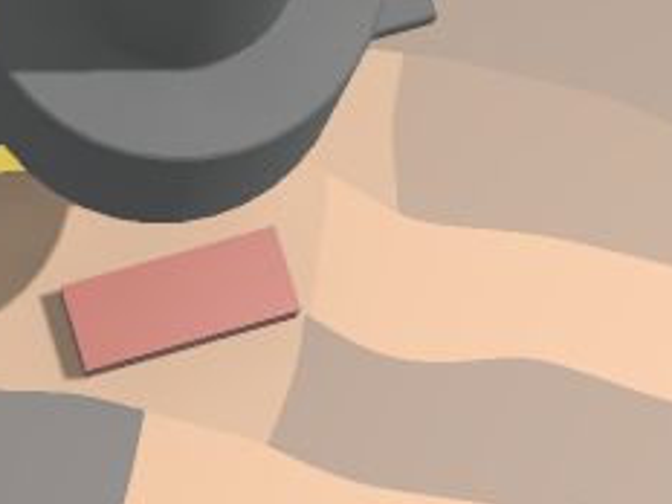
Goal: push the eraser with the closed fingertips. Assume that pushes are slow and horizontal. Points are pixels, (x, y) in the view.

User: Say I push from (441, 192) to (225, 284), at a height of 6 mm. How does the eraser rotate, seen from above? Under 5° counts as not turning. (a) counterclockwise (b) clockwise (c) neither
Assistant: c
